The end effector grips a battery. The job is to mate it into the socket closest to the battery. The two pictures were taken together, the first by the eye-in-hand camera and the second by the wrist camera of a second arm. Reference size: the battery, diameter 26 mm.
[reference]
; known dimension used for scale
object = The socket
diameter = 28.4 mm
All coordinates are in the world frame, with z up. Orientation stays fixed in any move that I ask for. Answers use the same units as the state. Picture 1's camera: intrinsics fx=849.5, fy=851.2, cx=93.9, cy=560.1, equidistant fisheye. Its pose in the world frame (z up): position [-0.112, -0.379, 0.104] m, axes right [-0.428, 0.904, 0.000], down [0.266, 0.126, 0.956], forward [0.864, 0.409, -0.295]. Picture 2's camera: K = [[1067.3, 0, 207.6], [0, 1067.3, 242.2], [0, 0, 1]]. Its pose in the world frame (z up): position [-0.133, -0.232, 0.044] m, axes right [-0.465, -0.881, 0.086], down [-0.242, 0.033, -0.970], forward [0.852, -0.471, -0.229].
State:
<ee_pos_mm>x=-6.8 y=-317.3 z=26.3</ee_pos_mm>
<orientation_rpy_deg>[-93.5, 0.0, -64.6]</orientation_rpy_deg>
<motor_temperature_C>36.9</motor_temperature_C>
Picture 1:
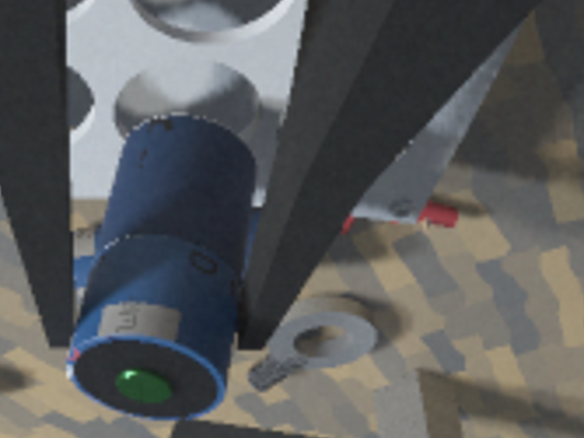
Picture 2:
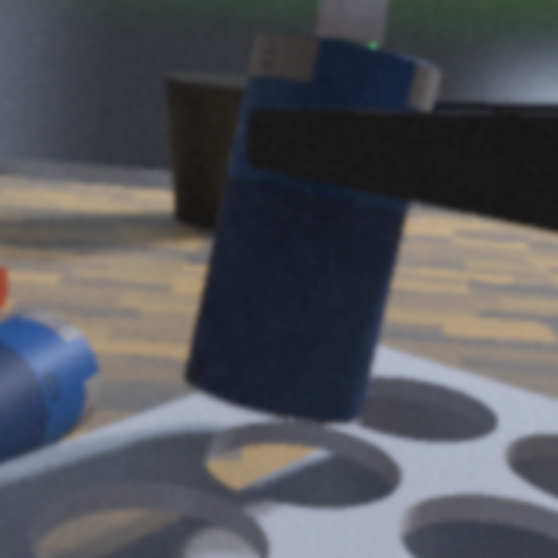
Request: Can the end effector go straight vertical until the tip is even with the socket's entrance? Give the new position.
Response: x=-6.8 y=-317.3 z=18.6
